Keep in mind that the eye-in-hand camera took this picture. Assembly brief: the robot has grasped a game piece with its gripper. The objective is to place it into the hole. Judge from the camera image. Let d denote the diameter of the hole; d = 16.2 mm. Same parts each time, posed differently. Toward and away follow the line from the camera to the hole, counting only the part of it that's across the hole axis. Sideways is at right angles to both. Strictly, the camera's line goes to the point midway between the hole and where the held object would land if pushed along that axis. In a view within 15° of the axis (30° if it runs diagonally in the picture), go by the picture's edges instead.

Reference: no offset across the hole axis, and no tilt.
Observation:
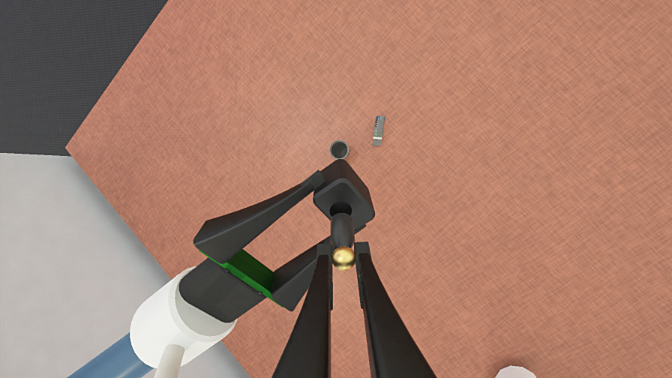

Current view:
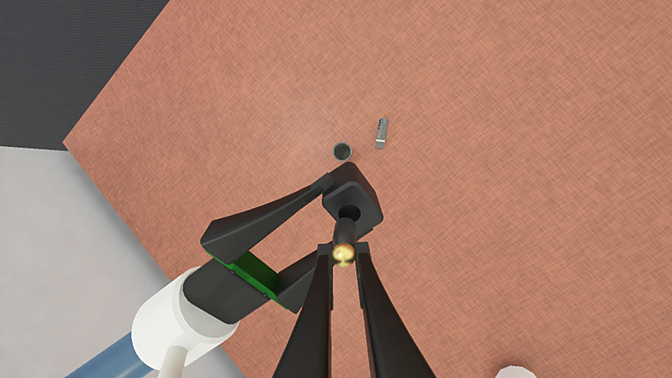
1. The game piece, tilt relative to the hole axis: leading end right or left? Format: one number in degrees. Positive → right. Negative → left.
+4
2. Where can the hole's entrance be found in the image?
(349, 214)
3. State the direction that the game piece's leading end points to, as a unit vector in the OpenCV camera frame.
[0.07, -0.32, 0.94]

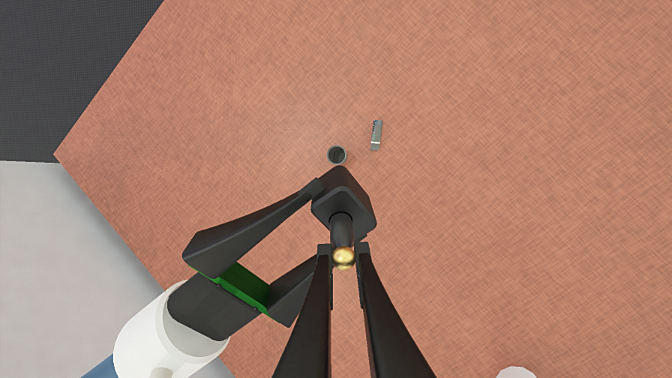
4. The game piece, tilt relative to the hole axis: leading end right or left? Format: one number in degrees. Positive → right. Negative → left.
0
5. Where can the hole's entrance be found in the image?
(340, 220)
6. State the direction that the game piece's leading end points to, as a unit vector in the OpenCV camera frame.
[-0.04, -0.49, 0.87]

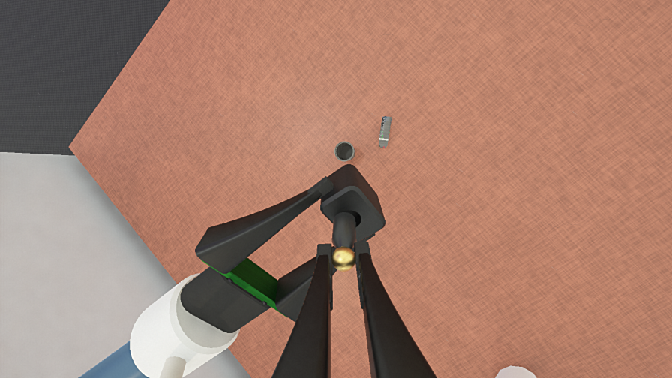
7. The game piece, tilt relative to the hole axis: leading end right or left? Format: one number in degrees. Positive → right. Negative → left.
+3
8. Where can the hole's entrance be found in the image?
(349, 220)
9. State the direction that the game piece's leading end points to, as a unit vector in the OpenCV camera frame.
[0.04, -0.53, 0.85]

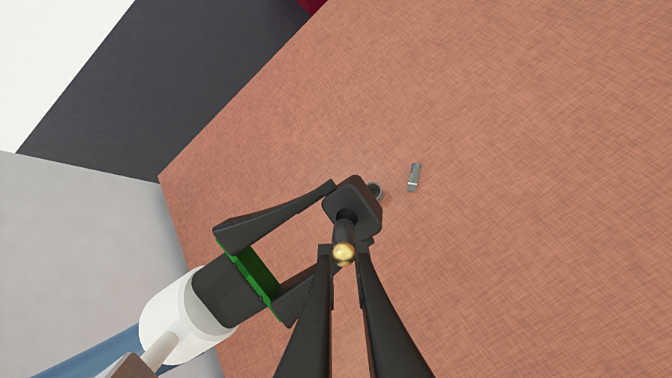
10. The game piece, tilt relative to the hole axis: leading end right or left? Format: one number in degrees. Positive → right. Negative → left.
-9
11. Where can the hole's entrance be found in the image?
(346, 218)
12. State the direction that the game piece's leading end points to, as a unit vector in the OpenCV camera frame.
[0.04, -0.28, 0.96]

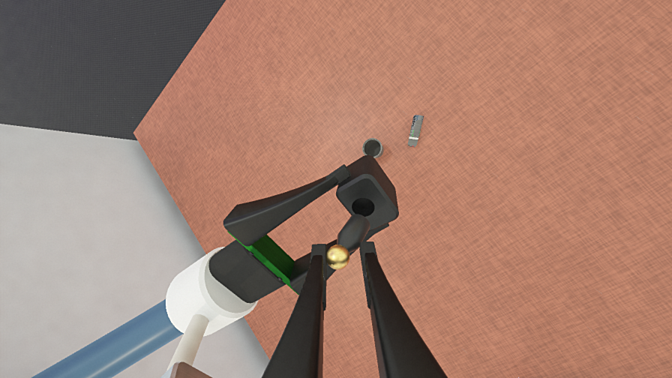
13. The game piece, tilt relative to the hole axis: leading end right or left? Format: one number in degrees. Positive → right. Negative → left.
+18
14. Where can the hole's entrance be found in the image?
(363, 207)
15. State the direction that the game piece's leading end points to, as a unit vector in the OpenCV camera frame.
[0.45, -0.47, 0.76]

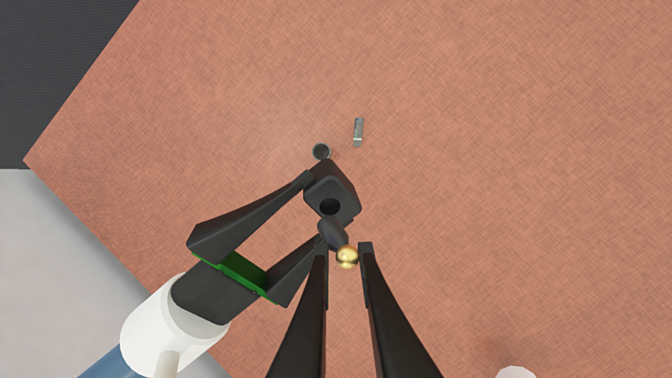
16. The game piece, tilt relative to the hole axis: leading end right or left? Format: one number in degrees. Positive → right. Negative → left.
-16
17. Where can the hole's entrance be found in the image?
(329, 206)
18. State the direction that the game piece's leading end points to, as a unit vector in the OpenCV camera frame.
[-0.38, -0.43, 0.82]

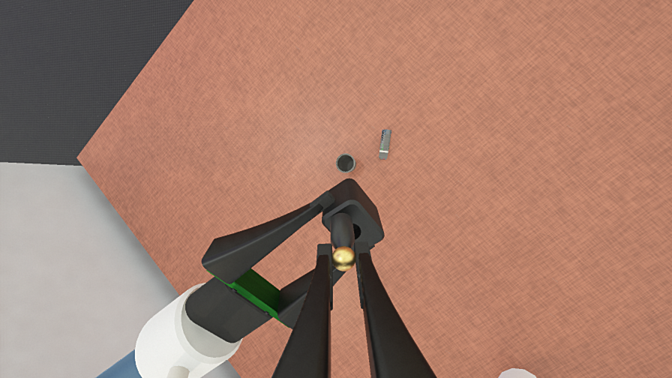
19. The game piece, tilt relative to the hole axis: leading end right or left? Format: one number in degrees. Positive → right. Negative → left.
-1
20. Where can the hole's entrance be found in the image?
(349, 232)
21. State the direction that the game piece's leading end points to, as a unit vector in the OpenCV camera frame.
[-0.02, -0.51, 0.86]
